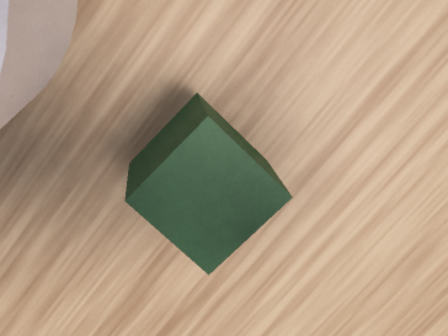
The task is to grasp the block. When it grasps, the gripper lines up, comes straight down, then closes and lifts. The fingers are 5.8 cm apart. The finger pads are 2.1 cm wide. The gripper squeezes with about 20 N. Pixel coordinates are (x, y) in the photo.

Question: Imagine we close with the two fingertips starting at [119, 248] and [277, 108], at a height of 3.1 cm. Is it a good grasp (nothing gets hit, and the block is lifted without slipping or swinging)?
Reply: Yes.
